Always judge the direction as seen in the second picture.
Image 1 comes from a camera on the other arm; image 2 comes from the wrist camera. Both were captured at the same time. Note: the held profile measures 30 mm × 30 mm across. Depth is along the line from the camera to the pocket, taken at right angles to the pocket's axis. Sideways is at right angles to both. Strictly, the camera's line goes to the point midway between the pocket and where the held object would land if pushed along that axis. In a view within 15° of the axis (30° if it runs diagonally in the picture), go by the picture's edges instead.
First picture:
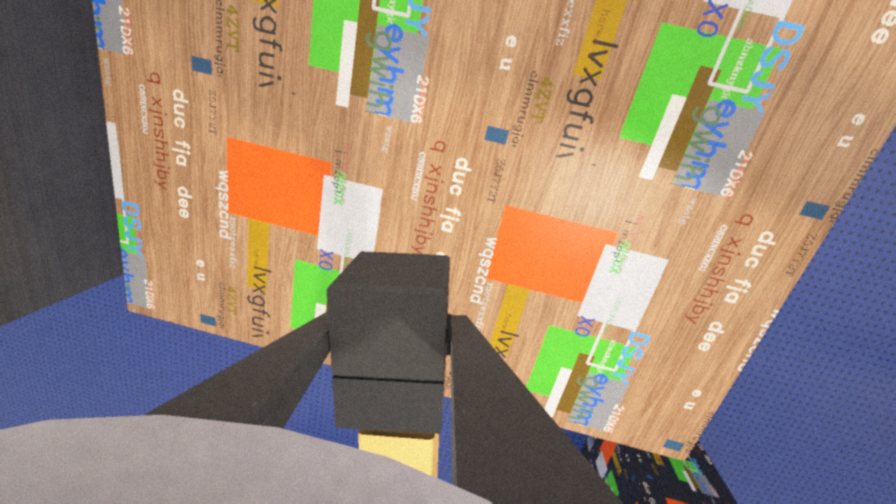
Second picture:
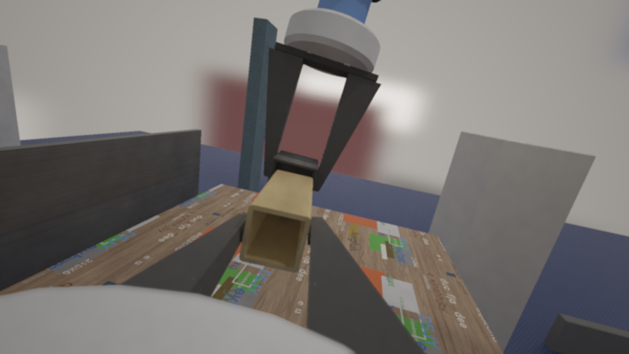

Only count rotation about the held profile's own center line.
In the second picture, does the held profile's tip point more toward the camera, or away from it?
Away

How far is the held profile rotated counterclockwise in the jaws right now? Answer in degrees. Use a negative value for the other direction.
-11.0
